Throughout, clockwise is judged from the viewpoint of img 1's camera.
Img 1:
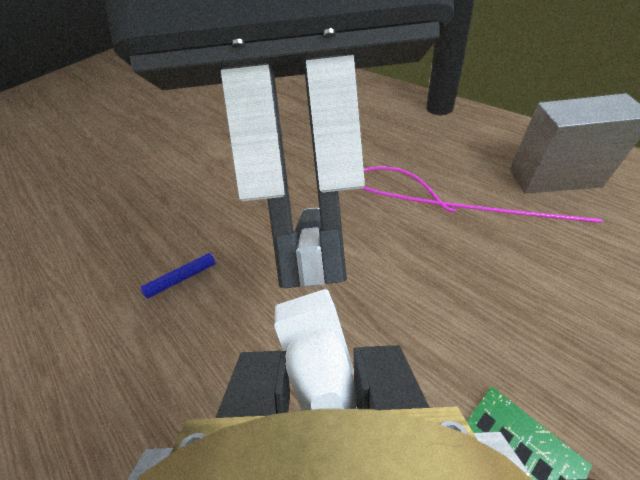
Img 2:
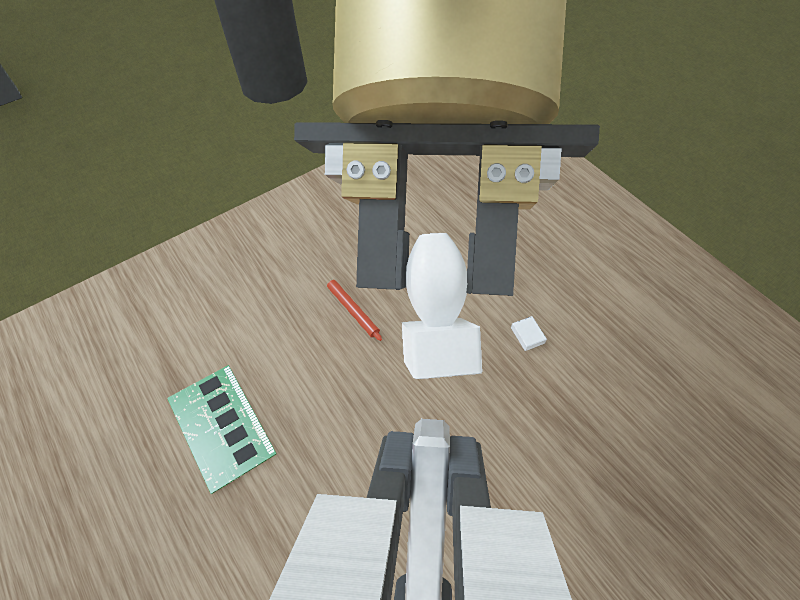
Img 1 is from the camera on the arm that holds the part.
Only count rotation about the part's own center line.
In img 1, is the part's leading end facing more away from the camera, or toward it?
Away
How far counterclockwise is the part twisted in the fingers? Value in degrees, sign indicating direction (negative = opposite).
14
